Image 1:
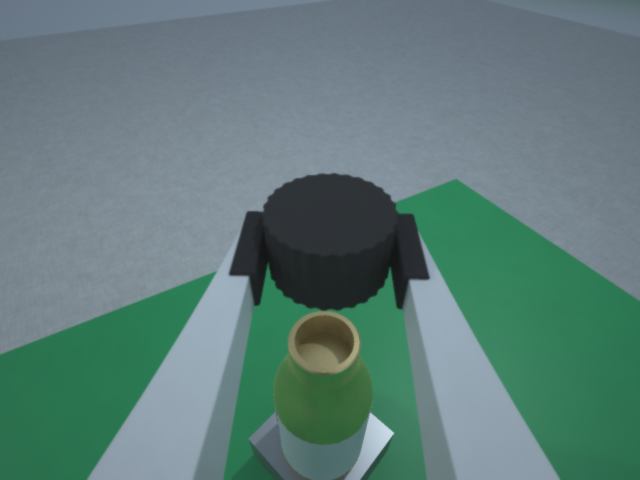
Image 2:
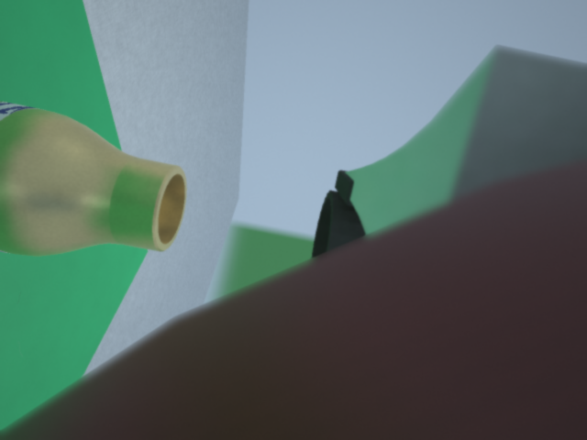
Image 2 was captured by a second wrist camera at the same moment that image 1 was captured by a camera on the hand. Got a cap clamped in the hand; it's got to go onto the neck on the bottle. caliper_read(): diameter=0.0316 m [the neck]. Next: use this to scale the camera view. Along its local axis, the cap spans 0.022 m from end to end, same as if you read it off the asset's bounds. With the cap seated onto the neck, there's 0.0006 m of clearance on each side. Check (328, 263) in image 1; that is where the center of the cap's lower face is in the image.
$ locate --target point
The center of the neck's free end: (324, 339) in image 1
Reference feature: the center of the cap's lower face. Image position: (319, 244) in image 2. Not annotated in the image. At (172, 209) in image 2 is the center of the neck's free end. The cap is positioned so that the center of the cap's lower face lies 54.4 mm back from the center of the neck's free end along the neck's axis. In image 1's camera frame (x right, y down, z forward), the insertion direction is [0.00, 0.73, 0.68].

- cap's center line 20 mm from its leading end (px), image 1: (329, 214)
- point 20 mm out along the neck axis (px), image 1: (325, 312)
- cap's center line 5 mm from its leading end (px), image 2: (333, 246)
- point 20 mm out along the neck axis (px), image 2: (227, 219)
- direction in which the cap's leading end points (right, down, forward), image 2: [-0.98, -0.18, -0.05]
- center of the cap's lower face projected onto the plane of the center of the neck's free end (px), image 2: (166, 214)
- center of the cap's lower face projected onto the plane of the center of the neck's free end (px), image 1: (325, 351)
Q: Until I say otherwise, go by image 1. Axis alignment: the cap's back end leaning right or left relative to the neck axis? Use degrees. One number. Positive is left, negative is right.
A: 0.6
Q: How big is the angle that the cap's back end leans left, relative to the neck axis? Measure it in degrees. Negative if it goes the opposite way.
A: 0.6
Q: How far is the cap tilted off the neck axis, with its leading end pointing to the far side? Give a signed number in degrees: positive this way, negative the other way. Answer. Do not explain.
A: -1.3
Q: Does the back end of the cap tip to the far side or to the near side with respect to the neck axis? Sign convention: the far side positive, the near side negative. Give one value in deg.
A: 1.3
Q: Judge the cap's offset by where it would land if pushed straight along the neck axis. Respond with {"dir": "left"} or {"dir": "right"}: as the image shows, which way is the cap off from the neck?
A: {"dir": "right"}
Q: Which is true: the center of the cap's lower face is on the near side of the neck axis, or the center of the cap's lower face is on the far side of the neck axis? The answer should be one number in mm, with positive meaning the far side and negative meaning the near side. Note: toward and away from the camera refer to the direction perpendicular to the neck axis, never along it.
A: -5.5
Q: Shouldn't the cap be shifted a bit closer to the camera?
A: No
